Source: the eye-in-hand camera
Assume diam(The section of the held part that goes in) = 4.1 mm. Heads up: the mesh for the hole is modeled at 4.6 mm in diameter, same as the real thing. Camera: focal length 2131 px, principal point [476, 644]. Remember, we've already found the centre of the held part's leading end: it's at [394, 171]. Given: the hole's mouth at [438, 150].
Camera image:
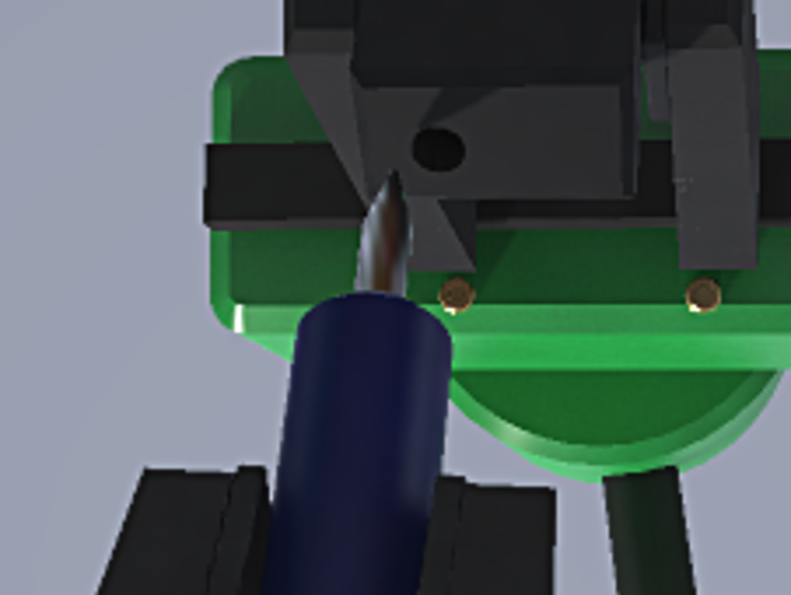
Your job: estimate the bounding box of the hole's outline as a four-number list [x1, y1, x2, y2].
[410, 127, 465, 172]
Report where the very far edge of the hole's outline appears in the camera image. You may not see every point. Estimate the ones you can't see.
[434, 171]
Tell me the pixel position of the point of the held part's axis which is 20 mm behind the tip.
[372, 362]
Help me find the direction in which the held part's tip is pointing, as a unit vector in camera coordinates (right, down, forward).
[0.07, -0.86, 0.51]
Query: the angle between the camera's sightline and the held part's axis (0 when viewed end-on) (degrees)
47
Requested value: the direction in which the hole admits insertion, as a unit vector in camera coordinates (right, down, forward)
[0.08, -0.77, 0.63]
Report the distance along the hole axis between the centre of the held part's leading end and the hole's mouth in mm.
2.5 mm
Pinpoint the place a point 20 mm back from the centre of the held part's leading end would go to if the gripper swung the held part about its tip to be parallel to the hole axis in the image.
[367, 335]
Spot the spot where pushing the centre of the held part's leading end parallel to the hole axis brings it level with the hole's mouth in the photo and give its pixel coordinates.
[397, 152]
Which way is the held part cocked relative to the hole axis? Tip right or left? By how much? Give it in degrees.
2° left
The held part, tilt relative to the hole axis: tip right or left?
left
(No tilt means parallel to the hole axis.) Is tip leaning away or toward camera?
toward
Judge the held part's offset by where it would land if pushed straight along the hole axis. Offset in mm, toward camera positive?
-1.0 mm
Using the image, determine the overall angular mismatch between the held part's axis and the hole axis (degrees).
9
